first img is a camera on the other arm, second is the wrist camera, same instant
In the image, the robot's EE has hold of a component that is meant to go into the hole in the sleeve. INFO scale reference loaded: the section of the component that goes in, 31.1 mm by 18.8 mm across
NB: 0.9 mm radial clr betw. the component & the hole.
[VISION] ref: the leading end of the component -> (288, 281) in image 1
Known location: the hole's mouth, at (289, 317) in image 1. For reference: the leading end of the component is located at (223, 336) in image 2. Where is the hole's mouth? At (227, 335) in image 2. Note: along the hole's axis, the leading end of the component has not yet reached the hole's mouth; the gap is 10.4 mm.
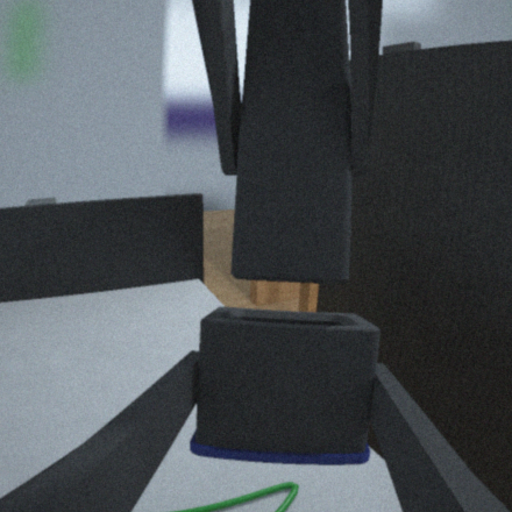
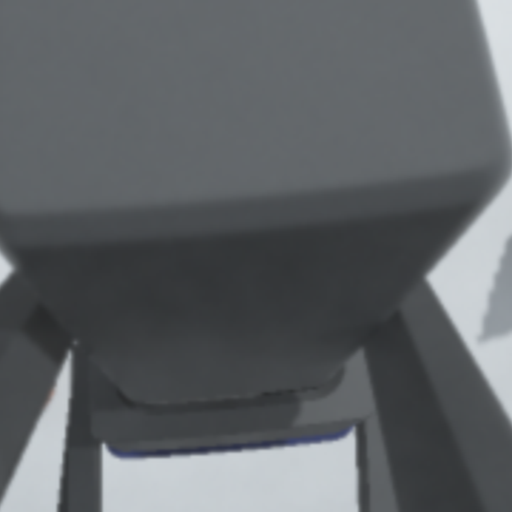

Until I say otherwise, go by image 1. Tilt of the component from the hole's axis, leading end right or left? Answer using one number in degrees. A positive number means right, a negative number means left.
0

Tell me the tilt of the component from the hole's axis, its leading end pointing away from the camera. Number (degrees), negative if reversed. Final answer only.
0

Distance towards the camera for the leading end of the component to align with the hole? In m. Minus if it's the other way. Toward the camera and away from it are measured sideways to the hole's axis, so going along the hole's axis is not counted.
-0.0019

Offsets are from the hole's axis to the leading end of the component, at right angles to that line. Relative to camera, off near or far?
Near

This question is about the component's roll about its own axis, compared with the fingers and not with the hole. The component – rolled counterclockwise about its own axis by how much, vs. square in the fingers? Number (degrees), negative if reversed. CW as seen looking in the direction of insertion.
+10
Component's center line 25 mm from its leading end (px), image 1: (293, 192)
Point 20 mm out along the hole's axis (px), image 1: (293, 247)
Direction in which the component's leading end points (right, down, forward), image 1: [-0.06, 0.99, -0.11]
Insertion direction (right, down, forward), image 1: [-0.06, 0.99, -0.11]
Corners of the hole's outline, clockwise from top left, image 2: (122, 282), (321, 264), (335, 385), (128, 404)
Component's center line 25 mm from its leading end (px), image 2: (225, 305)
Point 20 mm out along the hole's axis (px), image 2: (230, 312)
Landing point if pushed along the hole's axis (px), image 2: (222, 347)
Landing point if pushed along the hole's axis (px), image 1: (286, 318)
